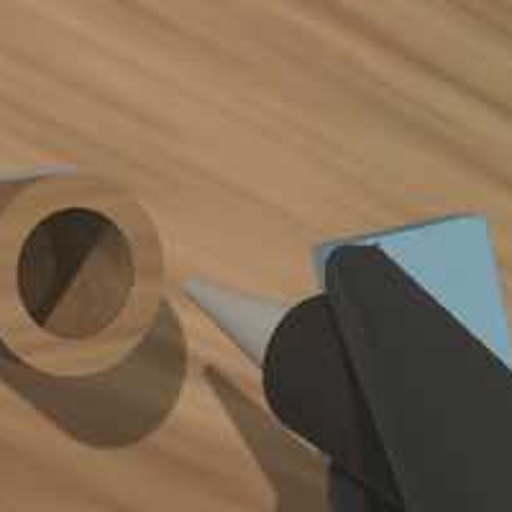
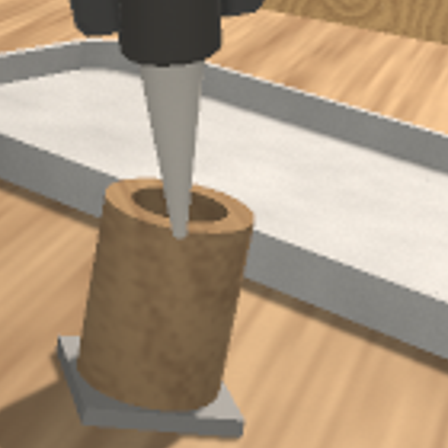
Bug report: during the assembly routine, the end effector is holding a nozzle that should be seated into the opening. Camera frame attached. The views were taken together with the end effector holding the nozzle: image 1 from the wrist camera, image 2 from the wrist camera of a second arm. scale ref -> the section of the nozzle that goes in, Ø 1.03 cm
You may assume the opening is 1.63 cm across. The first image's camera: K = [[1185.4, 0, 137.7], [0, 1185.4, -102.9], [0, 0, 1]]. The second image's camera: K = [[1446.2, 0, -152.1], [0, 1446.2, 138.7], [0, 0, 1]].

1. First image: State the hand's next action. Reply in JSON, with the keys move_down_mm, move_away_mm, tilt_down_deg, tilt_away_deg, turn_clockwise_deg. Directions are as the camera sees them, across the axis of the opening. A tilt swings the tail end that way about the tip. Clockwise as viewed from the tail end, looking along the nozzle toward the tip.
{"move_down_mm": -0.4, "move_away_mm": -16.2, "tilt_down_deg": -12, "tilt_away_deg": -3, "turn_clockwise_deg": 0}
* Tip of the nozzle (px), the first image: (189, 286)
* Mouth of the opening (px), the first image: (76, 272)
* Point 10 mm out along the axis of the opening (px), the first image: (106, 275)
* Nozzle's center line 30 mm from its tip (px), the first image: (315, 359)
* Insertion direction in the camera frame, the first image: [-0.41, 0.24, 0.88]
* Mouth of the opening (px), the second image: (179, 204)
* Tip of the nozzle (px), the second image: (179, 235)
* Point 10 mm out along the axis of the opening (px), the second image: (189, 148)
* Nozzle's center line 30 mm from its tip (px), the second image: (170, 55)
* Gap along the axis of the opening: 0 mm
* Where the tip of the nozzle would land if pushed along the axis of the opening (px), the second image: (179, 237)
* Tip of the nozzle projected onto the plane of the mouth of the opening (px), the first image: (188, 286)
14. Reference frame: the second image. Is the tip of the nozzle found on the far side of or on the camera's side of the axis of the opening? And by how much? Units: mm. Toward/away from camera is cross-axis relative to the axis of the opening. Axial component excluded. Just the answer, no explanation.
Camera's side, 16 mm
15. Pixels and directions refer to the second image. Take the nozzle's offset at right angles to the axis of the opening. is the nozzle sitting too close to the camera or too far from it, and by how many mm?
too close to the camera, 16 mm
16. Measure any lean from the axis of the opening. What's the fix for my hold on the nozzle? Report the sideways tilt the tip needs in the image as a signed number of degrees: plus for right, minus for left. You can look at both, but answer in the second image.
-12.0°
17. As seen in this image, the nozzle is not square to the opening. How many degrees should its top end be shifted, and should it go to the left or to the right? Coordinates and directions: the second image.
12.0 degrees, to the right
